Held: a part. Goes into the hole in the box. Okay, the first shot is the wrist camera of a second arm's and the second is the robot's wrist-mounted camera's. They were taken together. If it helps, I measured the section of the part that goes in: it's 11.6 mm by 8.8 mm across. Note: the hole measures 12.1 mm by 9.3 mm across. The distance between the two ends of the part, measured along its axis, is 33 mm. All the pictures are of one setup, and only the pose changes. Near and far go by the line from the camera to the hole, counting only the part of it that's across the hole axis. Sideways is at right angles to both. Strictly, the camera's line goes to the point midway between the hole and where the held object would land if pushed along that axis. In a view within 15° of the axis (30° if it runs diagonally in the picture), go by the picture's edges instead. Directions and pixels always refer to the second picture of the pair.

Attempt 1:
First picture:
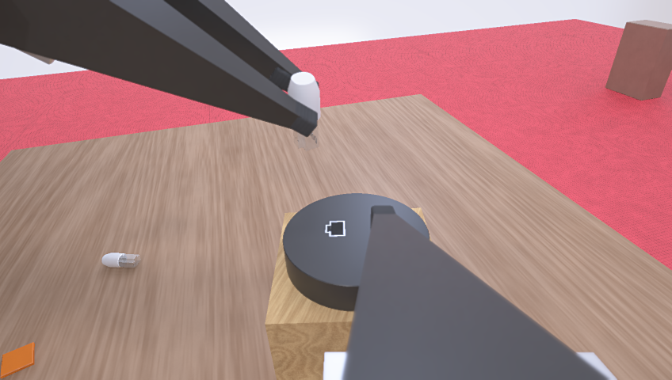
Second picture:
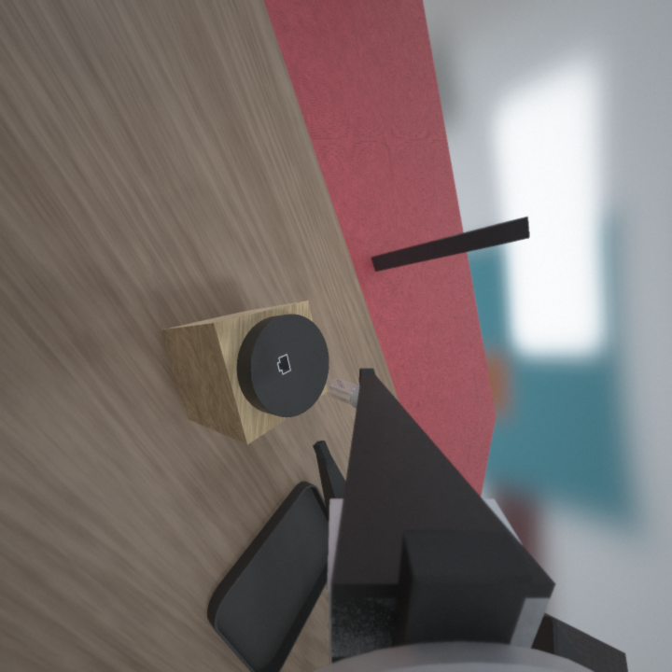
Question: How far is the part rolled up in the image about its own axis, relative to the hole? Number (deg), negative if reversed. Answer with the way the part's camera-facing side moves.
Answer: -28
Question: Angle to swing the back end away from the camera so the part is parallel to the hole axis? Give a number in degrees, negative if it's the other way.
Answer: -8
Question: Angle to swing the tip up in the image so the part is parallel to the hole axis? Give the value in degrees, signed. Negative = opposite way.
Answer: -11
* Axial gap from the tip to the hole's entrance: 57 mm

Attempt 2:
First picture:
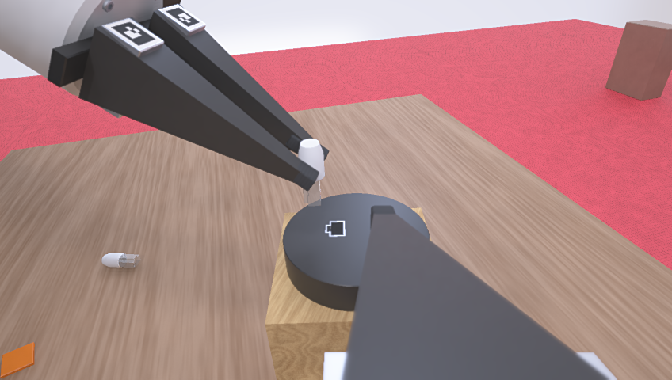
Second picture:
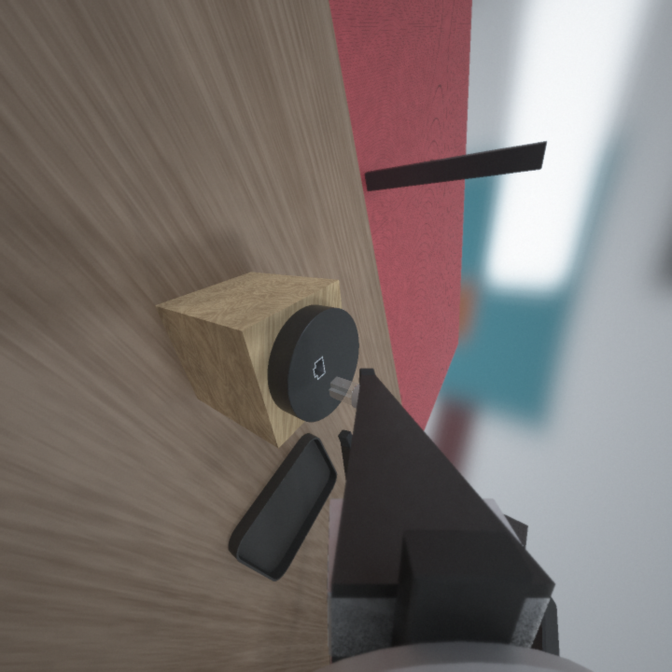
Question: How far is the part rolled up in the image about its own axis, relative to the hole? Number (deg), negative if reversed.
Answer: -3
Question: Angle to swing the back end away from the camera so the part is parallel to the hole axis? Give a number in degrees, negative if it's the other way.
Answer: 0
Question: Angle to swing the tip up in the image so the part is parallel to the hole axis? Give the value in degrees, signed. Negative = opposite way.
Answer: 0
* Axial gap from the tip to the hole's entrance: 20 mm

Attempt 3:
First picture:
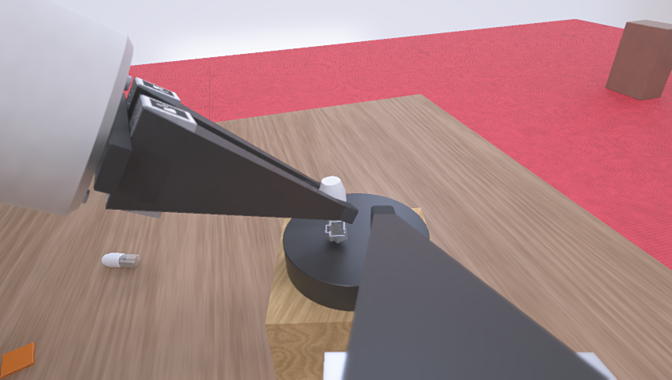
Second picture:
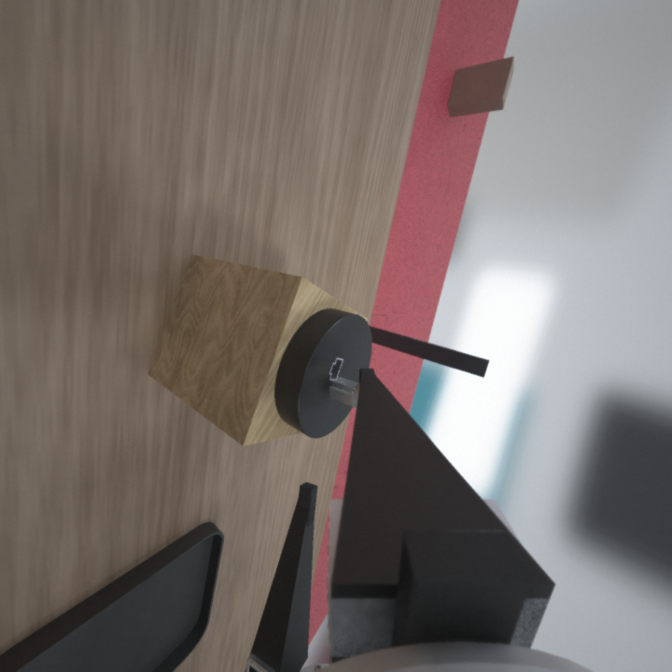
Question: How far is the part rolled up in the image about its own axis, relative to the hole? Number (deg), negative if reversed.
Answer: -27
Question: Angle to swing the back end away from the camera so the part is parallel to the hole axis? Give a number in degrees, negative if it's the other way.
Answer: 4
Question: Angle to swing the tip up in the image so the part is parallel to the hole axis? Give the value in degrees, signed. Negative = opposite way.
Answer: 4
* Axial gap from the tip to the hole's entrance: 3 mm

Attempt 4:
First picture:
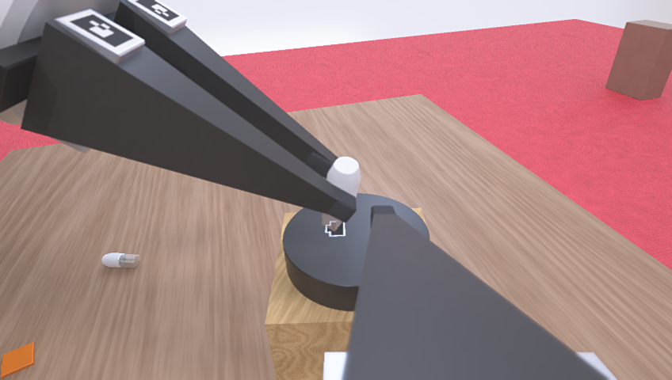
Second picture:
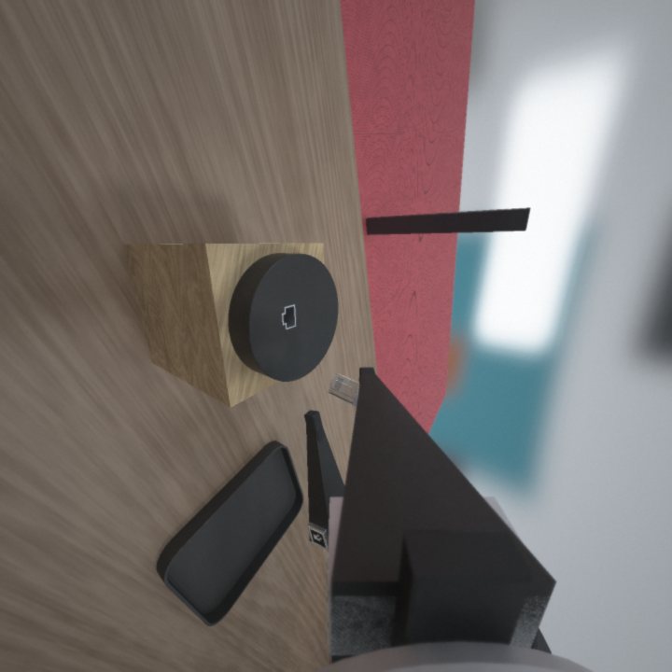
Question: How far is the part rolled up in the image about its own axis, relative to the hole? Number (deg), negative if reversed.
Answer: 31
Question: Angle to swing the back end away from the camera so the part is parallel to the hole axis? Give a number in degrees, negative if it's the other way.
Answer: -15
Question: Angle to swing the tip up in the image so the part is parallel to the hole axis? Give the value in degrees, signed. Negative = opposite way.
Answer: -7
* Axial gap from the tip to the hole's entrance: 31 mm

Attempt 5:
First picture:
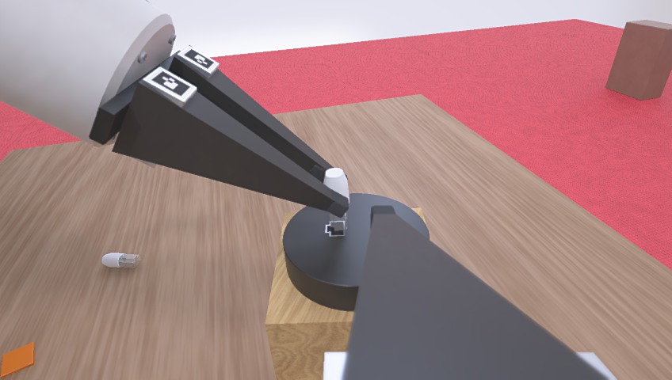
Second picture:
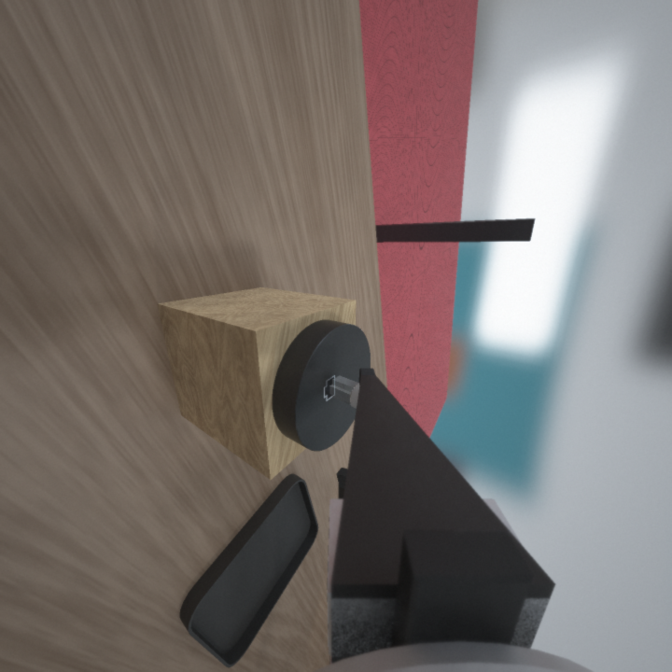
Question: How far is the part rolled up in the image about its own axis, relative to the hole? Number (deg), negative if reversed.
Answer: 1
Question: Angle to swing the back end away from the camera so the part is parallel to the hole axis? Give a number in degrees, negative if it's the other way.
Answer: 3
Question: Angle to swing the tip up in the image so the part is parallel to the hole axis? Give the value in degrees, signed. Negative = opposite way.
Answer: -2
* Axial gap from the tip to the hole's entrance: 2 mm
